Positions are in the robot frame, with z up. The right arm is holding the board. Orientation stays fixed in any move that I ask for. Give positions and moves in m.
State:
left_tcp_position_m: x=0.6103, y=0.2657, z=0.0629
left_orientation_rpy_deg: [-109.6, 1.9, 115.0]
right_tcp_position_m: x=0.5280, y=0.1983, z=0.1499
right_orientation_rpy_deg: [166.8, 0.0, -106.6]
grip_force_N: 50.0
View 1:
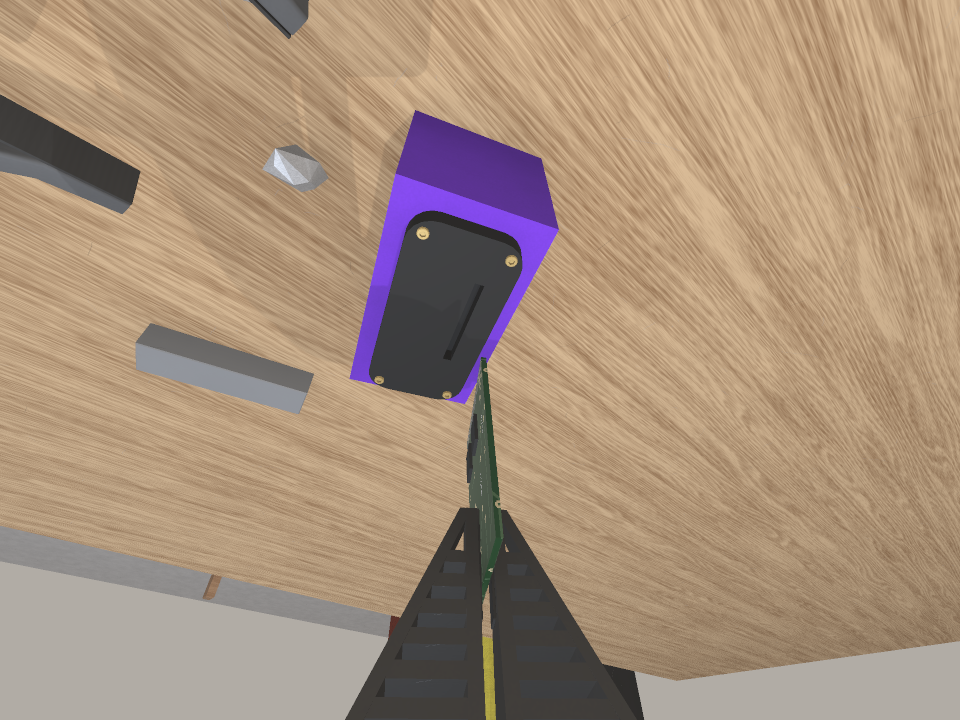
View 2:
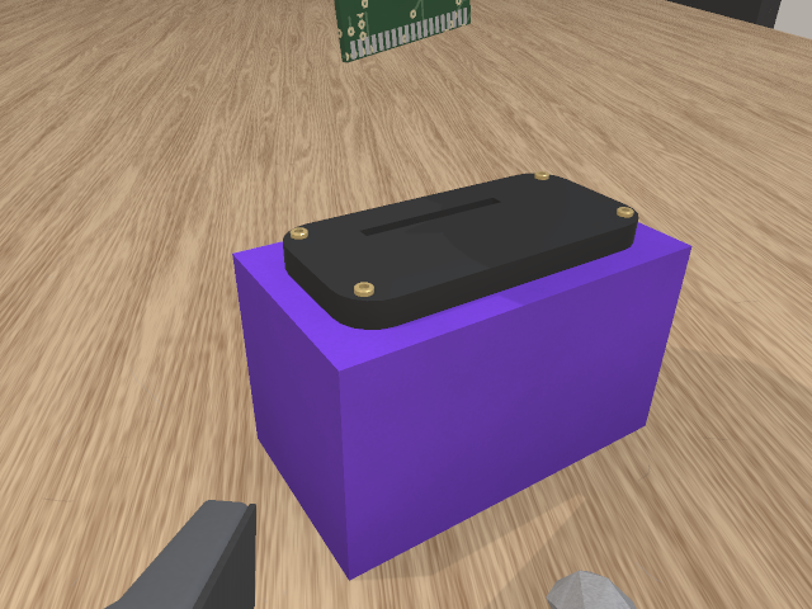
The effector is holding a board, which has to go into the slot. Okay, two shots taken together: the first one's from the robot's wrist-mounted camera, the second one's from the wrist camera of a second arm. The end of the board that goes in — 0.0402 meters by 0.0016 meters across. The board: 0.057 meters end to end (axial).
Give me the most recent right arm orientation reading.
[166.8, 0.0, -106.6]
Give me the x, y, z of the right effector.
x=0.5280, y=0.1983, z=0.1499
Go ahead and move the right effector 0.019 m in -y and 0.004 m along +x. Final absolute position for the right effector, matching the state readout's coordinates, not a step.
x=0.5320, y=0.1793, z=0.1499
